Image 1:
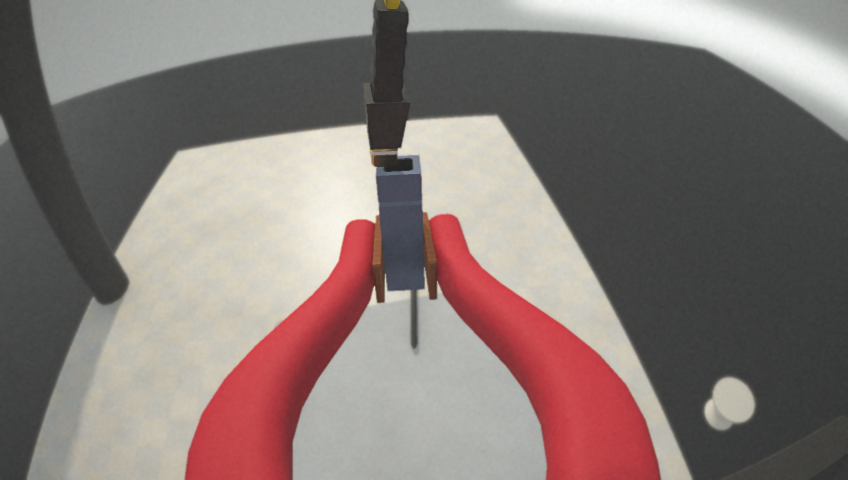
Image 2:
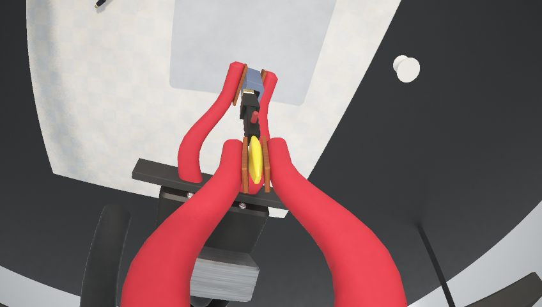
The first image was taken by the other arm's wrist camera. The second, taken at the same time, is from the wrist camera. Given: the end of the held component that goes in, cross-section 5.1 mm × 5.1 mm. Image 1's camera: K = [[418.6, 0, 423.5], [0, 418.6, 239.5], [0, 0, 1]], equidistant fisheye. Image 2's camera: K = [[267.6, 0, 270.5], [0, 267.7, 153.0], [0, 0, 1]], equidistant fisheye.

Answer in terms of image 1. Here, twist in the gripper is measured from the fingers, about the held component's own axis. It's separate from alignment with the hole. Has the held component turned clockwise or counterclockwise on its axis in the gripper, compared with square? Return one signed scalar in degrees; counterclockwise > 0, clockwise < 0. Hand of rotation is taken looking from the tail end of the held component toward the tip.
-14

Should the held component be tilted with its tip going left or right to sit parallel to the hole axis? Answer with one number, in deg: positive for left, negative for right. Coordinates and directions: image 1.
-6

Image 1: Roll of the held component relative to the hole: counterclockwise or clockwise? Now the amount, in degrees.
8° counterclockwise

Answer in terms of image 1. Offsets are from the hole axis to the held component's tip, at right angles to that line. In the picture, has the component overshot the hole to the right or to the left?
It has overshot to the left.

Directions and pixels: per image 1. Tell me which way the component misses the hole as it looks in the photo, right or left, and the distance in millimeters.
Left, 3.1 millimeters

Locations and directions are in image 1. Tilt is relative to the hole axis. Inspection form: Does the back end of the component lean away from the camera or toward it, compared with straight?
The back end leans 12° toward the camera.

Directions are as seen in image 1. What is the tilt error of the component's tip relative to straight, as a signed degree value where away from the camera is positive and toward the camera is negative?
+12°

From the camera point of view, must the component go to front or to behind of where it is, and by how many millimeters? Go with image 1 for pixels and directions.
To front, 1.1 mm
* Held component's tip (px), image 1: (382, 160)
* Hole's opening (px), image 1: (398, 164)
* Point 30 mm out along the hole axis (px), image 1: (390, 14)
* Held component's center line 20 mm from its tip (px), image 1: (387, 70)
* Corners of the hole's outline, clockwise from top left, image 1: (385, 159), (411, 158), (412, 170), (384, 171)
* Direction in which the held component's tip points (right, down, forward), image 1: [-0.09, 0.67, 0.73]
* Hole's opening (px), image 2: (252, 95)
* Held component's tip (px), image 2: (247, 92)
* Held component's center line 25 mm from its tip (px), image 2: (251, 127)
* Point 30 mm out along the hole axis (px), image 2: (256, 125)
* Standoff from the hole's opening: 0.8 mm
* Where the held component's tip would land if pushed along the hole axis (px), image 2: (247, 91)
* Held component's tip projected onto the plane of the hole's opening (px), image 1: (383, 163)
